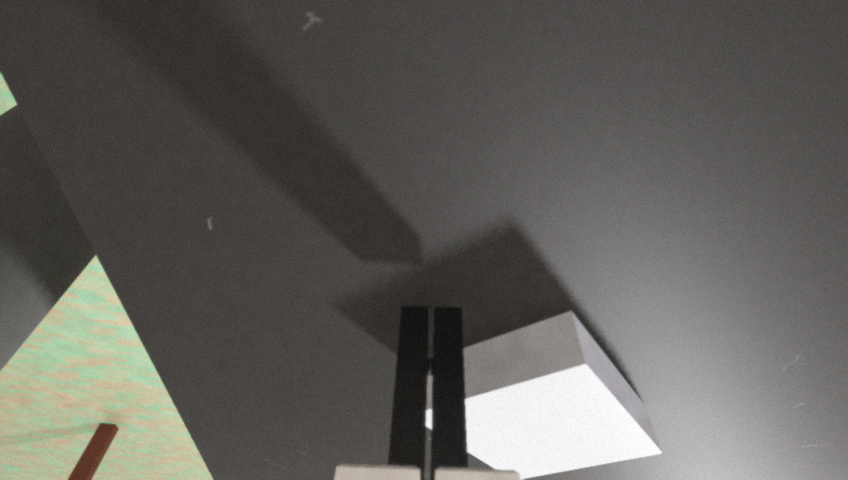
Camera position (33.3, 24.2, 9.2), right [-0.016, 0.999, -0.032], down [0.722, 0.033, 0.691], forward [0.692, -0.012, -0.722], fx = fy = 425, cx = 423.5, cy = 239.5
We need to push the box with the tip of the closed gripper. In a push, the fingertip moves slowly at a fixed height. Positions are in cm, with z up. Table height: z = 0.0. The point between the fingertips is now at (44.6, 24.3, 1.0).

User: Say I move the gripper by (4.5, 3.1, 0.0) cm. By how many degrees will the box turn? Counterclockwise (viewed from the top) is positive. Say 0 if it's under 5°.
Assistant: 0

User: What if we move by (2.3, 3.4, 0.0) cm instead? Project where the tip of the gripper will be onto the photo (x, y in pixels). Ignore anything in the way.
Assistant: (524, 356)

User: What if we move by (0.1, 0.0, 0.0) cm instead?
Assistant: (431, 318)
